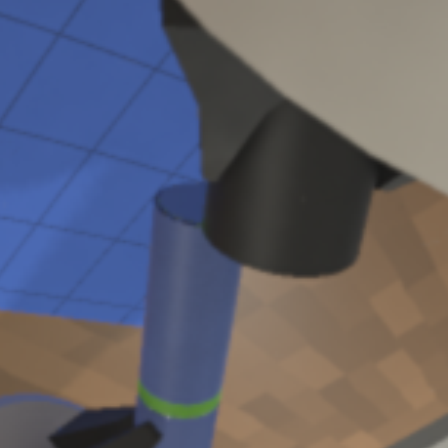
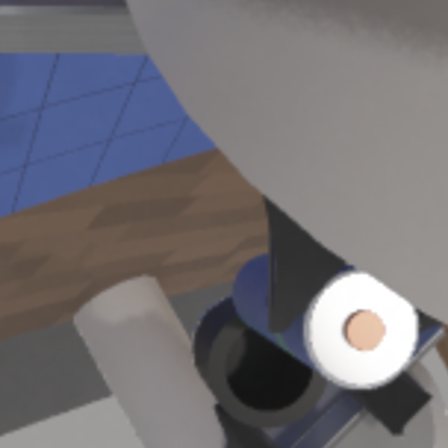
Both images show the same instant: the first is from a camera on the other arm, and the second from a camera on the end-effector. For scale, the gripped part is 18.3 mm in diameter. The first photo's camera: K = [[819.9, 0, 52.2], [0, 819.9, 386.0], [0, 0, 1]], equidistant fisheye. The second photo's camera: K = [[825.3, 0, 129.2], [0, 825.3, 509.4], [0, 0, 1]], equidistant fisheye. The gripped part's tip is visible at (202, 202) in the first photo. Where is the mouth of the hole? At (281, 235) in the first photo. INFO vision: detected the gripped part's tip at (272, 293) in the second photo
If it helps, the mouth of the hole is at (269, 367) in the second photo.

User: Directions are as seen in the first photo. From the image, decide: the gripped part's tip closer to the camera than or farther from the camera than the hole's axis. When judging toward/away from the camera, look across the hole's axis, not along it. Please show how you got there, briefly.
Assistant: The first photo: tip at (202, 202), hole at (281, 235)
The second photo: tip at (272, 293), hole at (269, 367)
Let g be the gap along the axis, d the offset away from the first photo's camera, and s the offset to the right in the first photo
s ≈ -15.0 mm
In the first photo it looks -3.2 mm out along the axis: 0.89 g - 0.46 d - 0.03 s = -3.2
In the second photo it looks -10.1 mm out along the axis: 0.27 g - 0.95 d + 0.16 s = -10.1
Solving: g = 0.1 mm, d = 8.1 mm
So: Farther
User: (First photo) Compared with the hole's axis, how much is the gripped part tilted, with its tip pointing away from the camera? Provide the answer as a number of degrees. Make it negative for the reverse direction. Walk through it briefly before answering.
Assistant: Tip at (202, 202)
50 mm back along its center line: (177, 406)
If it were straight, that would be at (177, 406)
The difference has a component of 0.0 px closer to the camera
At about 2.94 px/mm, that's 0.0 / 2.94 = 0.0 mm
Its tail end leans asin(0.0 / 50) = 0° that way
So: 0
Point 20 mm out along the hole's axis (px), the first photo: (264, 327)
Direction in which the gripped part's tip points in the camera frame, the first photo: [0.01, -0.77, -0.64]
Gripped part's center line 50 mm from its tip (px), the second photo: (335, 318)
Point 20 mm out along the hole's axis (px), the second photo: (289, 384)
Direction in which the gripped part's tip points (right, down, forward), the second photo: [-0.04, -0.33, 0.94]
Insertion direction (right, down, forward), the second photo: [-0.04, -0.33, 0.94]
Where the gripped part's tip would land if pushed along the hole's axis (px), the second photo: (272, 293)
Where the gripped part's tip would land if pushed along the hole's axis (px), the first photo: (202, 202)
